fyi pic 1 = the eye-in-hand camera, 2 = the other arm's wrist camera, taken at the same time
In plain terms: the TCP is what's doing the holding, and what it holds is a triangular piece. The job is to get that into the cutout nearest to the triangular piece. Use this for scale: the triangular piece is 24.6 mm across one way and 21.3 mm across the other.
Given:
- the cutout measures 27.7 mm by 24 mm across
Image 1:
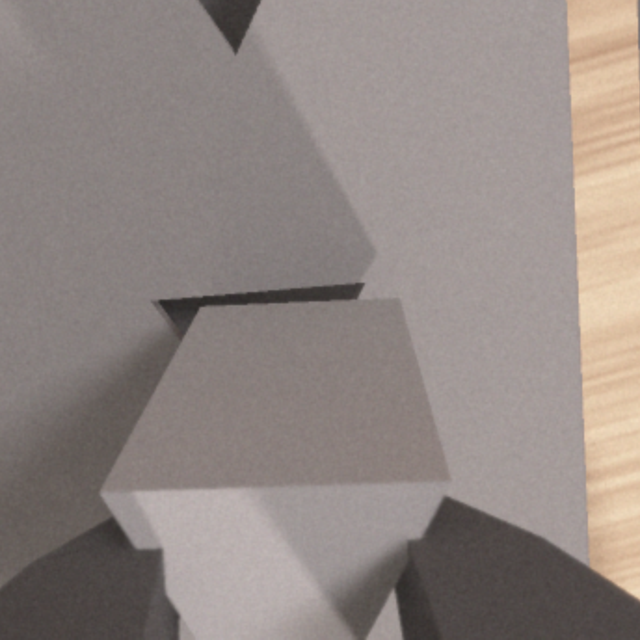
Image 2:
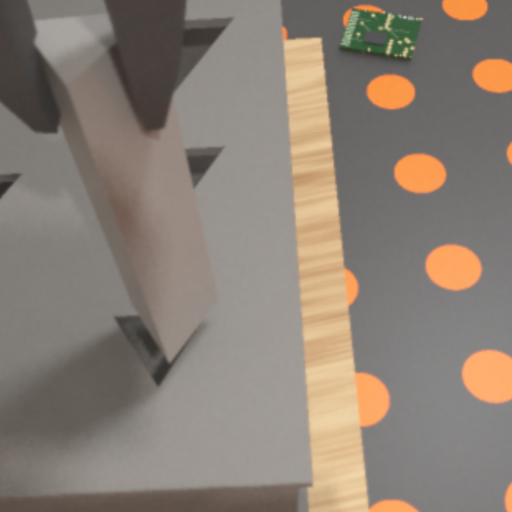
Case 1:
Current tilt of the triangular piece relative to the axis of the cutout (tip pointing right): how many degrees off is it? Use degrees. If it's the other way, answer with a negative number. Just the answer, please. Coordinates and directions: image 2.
1
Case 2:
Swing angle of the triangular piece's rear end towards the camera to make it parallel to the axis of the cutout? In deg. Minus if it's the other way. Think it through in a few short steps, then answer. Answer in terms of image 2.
If it were straight, the triangular piece would be seen about 35° from end-on
It's seen about 43° from end-on
Its rear end leans 43 - 35 = 8° farther from the camera, so its tip points closer to the camera
=> 8
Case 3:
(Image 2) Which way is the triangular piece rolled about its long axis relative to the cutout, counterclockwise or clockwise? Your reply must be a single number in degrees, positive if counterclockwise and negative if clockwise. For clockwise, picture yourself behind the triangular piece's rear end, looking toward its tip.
-2
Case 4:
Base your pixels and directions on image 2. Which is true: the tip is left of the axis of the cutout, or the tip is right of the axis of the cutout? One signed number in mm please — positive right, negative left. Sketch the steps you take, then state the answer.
Tip at (173, 321), cutout at (160, 337)
Gap along the axis ≈ 6.6 mm
Pushed straight in, it lands at (177, 334)
Its miss has a component of 17.5 px right
Scale that way ≈ 3.53 px/mm
Offset = 17.5 / 3.53 = 5.0 mm
=> 5.0
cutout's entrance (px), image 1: (263, 350)
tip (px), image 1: (302, 358)
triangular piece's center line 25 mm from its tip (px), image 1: (297, 408)
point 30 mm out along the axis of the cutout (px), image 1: (266, 441)
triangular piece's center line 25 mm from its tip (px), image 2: (150, 253)
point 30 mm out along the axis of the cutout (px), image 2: (136, 271)
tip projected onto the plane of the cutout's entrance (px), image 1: (300, 341)
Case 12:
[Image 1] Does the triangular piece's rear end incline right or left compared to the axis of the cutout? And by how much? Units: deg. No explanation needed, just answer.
3 deg left
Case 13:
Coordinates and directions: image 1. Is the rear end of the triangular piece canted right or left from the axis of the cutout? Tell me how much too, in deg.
3 deg left
